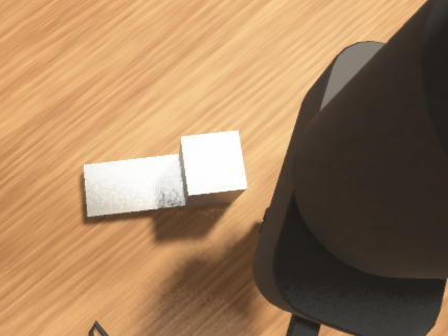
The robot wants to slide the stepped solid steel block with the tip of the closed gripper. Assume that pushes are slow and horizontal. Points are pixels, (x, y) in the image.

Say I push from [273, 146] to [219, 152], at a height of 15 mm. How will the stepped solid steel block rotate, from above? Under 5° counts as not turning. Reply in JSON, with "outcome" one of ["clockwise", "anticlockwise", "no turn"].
{"outcome": "anticlockwise"}
